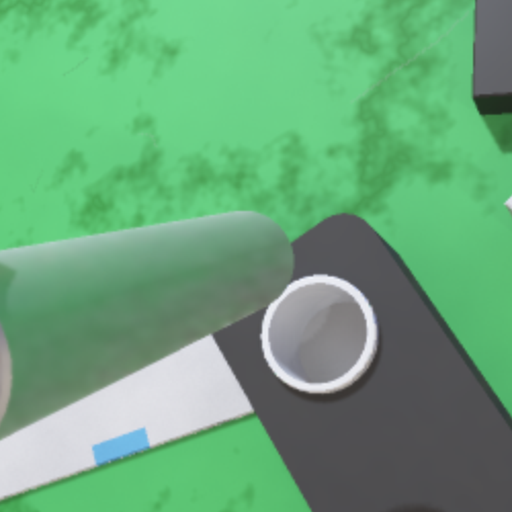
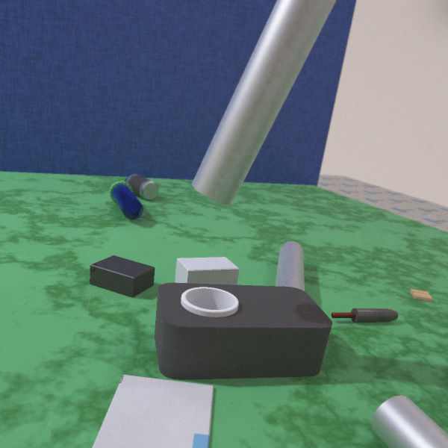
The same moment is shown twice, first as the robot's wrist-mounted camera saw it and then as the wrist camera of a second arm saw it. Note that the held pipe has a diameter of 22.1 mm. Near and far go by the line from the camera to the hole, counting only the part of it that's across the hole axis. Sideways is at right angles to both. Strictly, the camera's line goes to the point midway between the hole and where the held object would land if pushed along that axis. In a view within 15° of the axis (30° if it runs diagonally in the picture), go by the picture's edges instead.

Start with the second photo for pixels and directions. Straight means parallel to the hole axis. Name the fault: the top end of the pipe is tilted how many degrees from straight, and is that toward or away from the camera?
2 degrees toward the camera
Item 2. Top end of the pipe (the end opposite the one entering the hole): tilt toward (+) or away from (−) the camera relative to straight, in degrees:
2°
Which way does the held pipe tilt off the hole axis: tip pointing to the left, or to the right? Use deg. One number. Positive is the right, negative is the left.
-19
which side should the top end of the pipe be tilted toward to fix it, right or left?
left
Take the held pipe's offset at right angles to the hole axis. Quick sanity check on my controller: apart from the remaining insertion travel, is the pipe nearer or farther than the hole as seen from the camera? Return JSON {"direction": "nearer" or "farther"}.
{"direction": "farther"}
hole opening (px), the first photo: (316, 332)
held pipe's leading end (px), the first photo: (244, 260)
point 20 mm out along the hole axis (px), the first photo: (292, 319)
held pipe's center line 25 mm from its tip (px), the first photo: (209, 272)
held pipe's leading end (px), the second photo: (212, 193)
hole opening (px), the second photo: (210, 298)
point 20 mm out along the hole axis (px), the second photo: (214, 264)
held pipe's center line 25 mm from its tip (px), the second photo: (234, 147)
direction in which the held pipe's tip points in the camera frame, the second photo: [-0.45, 0.81, 0.38]
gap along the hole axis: 55.8 mm
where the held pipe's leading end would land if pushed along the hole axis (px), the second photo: (199, 294)
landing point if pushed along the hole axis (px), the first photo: (320, 308)
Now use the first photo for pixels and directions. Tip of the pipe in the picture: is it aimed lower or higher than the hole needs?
higher
